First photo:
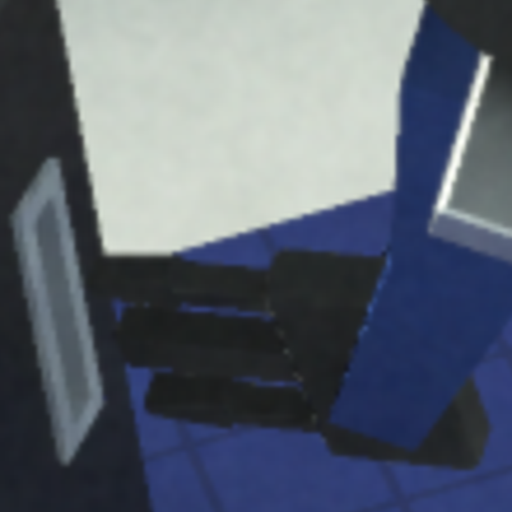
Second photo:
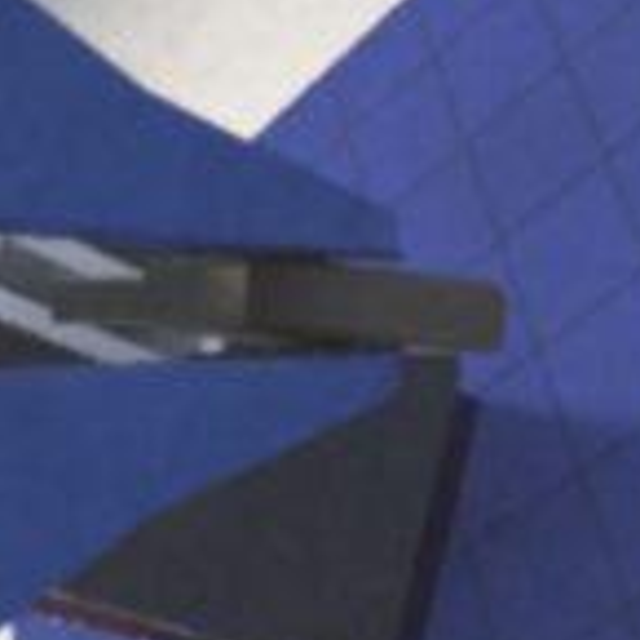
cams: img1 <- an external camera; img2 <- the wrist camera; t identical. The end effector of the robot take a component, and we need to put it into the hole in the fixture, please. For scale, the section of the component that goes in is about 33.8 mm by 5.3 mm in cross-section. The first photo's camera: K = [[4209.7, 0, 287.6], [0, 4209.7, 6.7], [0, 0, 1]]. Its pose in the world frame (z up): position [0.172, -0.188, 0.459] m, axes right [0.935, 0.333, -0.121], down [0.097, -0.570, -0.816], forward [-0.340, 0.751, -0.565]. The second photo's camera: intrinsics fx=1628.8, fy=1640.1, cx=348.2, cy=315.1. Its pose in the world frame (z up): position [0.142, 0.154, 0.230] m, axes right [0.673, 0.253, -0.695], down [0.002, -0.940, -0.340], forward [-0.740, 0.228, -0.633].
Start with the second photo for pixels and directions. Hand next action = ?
Tilt the component's tail end 2° away from the viewer, pivoting on its leading end. Turn it 16° clockwise, as seen from its tail end. Move the component 0.7 mm toward the top of the picture and 2.7 mm toward the viewer. Then guide it straight in.

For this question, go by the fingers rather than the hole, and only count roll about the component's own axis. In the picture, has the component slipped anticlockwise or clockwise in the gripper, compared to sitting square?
clockwise

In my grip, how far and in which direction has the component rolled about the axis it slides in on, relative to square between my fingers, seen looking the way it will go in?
4° clockwise
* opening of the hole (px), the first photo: (63, 312)
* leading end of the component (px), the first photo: (124, 335)
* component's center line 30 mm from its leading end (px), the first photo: (337, 356)
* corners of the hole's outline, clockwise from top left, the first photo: (51, 193), (91, 398), (74, 428), (33, 223)
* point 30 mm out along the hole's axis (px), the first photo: (275, 341)
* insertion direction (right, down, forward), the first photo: [-0.94, -0.10, 0.34]
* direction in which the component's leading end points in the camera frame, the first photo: [-0.93, -0.06, 0.36]
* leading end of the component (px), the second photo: (155, 311)
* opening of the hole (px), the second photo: (102, 306)
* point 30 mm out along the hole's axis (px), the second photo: (243, 306)
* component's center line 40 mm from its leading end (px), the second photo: (353, 306)
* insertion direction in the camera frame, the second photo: [-0.67, 0.00, 0.74]
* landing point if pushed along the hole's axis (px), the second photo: (119, 311)
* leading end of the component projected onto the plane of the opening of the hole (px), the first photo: (67, 327)

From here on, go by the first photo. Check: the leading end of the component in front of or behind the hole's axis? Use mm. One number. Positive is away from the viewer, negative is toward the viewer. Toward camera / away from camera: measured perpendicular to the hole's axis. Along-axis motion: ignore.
2.1
